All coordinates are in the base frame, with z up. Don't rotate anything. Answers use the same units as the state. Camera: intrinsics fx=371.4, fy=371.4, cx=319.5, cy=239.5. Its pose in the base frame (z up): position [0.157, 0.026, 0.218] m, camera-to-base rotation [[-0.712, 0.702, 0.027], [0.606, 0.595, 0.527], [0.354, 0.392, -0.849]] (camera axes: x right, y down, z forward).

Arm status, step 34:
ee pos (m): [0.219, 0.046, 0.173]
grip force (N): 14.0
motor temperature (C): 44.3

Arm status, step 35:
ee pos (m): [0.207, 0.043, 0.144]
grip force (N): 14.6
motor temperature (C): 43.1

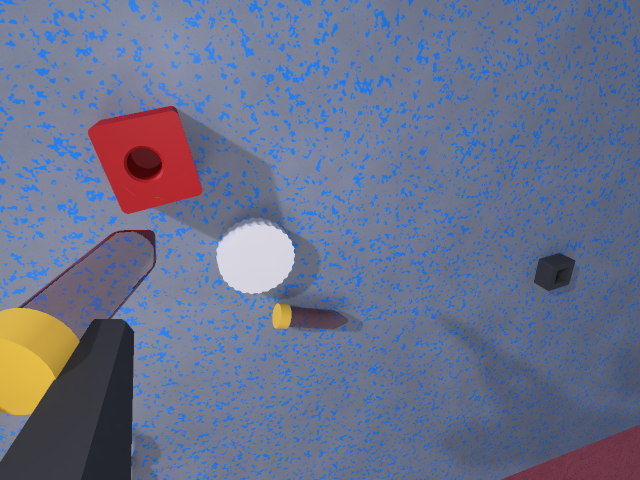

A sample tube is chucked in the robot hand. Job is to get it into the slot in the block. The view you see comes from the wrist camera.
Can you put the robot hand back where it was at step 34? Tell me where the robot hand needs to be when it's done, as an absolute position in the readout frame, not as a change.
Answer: [0.219, 0.046, 0.173]
